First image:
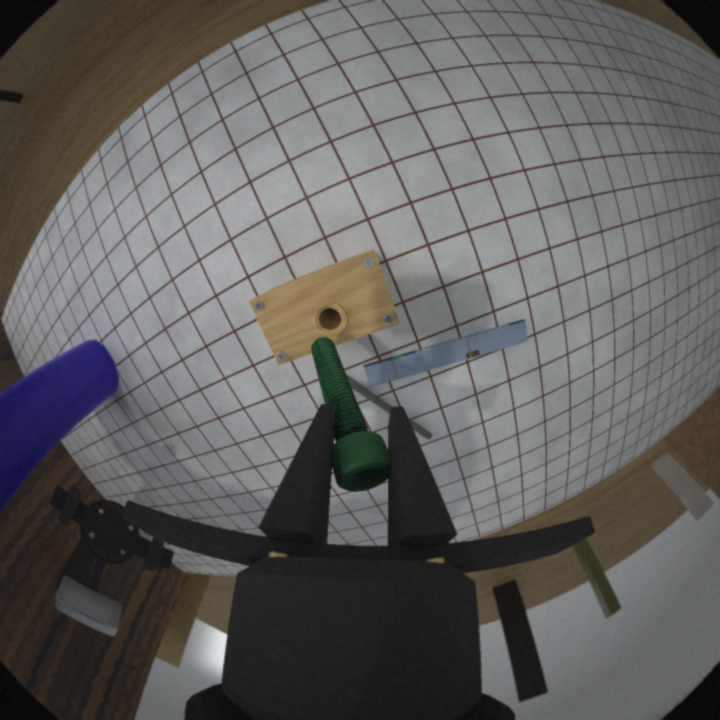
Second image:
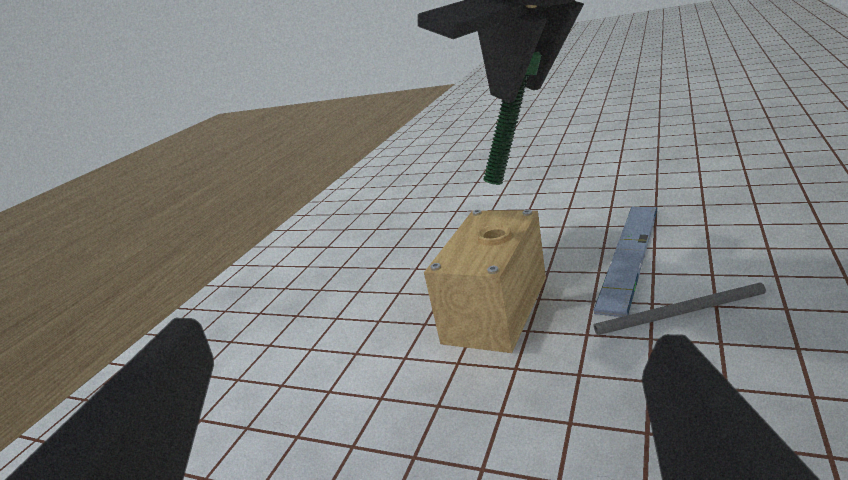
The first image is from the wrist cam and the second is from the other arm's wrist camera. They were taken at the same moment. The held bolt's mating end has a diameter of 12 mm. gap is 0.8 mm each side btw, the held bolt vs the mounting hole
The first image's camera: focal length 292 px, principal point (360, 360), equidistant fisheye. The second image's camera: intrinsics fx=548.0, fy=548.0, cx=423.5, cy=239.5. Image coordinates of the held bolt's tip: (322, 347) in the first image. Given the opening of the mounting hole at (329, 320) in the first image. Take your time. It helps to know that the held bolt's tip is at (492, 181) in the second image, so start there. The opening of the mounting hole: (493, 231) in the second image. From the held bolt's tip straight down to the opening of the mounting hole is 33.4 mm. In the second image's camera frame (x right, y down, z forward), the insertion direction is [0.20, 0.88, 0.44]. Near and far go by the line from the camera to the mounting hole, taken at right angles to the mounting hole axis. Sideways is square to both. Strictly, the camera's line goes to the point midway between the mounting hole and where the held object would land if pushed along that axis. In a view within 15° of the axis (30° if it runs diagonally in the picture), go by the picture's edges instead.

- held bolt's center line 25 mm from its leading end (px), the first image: (333, 379)
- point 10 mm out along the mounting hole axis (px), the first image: (327, 324)
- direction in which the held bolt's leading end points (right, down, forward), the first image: [-0.27, -0.57, 0.78]
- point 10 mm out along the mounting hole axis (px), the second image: (491, 216)
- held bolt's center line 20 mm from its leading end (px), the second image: (500, 148)
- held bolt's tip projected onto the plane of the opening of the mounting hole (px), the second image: (500, 232)
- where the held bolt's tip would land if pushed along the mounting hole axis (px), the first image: (330, 327)
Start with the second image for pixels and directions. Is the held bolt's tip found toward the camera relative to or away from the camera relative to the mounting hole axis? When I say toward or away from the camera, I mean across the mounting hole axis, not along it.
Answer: toward
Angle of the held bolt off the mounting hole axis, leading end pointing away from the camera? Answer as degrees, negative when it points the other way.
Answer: -4
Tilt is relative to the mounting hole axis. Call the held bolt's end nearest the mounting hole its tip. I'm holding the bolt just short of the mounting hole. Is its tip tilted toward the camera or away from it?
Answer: Toward the camera.
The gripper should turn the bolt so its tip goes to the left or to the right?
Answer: So the tip goes to the right.
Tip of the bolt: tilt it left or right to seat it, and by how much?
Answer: Right by 21°
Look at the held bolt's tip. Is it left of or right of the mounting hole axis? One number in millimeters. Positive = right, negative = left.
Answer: +4.0
